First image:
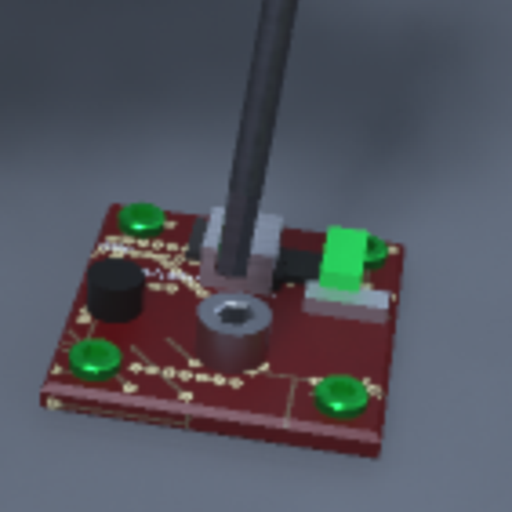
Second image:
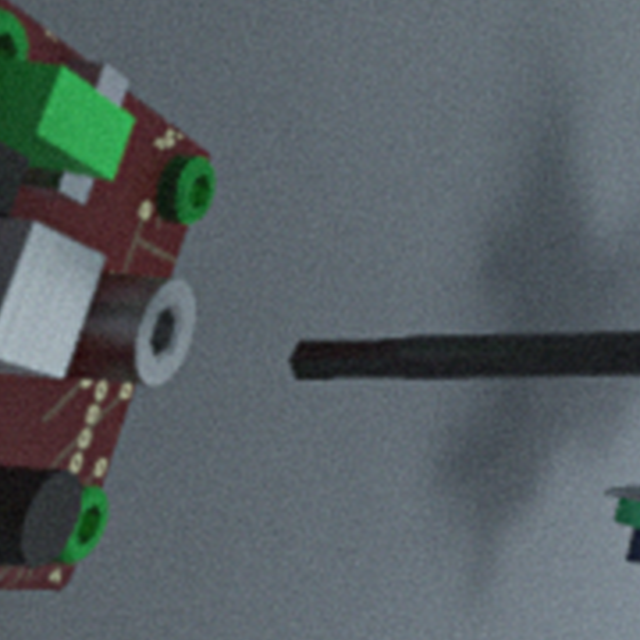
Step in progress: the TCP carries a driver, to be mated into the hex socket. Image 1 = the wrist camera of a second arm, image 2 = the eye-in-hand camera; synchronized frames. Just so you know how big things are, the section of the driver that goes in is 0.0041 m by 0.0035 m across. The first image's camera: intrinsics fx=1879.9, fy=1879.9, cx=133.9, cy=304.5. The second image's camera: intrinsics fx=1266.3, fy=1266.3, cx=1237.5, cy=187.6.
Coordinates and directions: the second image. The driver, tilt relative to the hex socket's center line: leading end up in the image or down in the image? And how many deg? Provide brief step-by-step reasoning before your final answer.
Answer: Leading end at (303, 359)
20 mm back along its center line: (517, 355)
If it were straight, that would be at (546, 382)
The difference has a component of 23.6 px up in the image
At about 11.09 px/mm, that's 23.6 / 11.09 = 2.1 mm
Its back end leans asin(2.1 / 20) = 6° that way, so its leading end points down in the image
So: down, 6°
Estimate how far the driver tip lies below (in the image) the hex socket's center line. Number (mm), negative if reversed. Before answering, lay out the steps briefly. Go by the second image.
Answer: Leading end at (303, 359), hex socket at (167, 332)
Gap along the axis ≈ 8.7 mm
Pushed straight in, it lands at (189, 349)
Its miss has a component of 15.2 px down in the image
Scale that way ≈ 11.86 px/mm
Offset = 15.2 / 11.86 = 1.3 mm
So: 1.3
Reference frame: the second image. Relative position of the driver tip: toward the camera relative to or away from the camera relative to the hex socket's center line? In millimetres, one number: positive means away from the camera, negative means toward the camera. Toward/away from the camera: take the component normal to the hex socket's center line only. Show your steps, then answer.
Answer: The second image: leading end at (303, 359), hex socket at (167, 332)
The first image: leading end at (229, 274), hex socket at (234, 313)
Let g be the gap along the axis, d the offset away from the second image's camera, and s the offset downward in the second image
s ≈ 1.3 mm
In the second image it looks 9.8 mm out along the axis: 0.92 g + 0.39 d = 9.8
In the first image it looks 4.4 mm out along the axis: 0.82 g - 0.58 d - 0.03 s = 4.4
Solving: g = 8.7 mm, d = 4.6 mm
So: 4.6
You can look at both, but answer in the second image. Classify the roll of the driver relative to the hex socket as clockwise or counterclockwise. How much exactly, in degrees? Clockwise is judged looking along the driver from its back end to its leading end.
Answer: Can't tell exactly from this view: somewhere between 37° clockwise and 2° clockwise. I'd look again from closer, or from another side.
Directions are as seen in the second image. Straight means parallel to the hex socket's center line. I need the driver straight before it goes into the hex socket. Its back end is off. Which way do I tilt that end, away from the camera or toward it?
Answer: Away from the camera.
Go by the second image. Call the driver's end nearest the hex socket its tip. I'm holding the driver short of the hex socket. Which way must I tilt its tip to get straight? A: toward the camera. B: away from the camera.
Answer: A
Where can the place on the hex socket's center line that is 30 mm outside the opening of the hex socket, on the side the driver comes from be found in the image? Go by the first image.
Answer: (255, 97)
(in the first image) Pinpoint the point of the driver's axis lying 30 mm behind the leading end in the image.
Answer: (276, 21)
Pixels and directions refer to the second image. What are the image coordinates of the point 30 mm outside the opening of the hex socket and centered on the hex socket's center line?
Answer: (553, 368)
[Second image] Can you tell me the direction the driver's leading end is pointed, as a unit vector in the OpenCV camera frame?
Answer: [-1.00, 0.03, 0.05]
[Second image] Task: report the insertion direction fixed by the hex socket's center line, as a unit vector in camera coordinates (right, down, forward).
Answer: [-0.95, -0.14, -0.28]
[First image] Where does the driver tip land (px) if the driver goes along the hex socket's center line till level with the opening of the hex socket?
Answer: (224, 334)
